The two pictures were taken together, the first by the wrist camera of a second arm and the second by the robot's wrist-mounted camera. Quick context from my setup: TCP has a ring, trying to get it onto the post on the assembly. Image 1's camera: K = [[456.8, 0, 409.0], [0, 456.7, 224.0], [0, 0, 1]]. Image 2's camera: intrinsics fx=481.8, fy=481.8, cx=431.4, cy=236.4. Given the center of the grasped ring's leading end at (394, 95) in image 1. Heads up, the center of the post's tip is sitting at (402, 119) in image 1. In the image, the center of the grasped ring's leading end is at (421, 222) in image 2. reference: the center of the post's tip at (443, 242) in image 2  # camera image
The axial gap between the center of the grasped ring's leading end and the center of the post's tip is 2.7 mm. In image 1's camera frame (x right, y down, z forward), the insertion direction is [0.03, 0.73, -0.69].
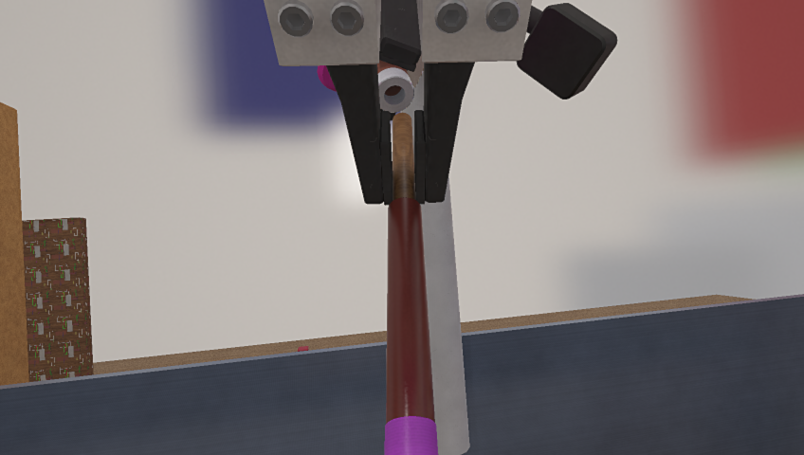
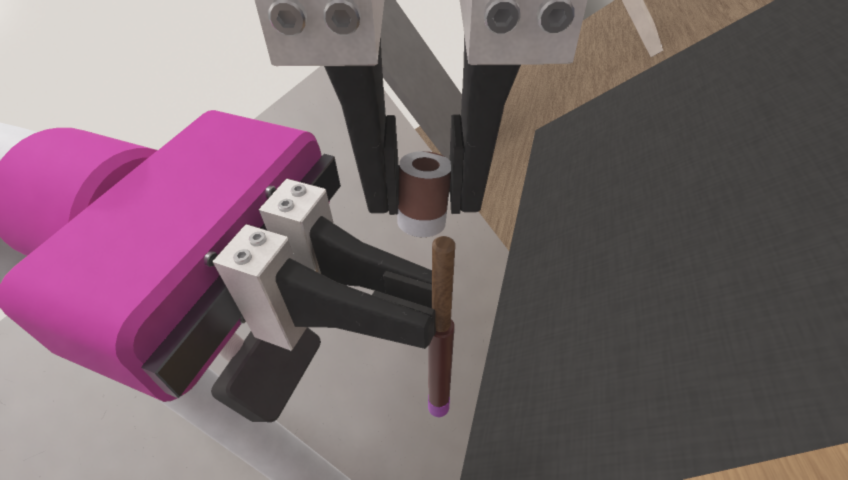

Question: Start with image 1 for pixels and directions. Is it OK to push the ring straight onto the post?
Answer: Not yet. Swing the ring's tail end 10 deg right, pivoting on its leading end. Move the ring 2.4 mm right and 7.6 mm to the far side. Then guide it straight on.
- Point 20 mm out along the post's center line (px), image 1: (401, 88)
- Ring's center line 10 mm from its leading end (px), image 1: (389, 80)
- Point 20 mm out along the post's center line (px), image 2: (445, 189)
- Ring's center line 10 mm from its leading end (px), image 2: (423, 193)
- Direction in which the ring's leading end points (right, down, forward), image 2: [-0.07, 0.78, 0.63]
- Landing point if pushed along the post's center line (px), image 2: (421, 229)
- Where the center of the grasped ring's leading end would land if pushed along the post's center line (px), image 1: (394, 99)
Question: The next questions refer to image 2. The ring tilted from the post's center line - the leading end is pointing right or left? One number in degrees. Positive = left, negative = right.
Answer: +4
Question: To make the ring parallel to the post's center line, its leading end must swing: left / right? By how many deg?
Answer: Right, 4 deg
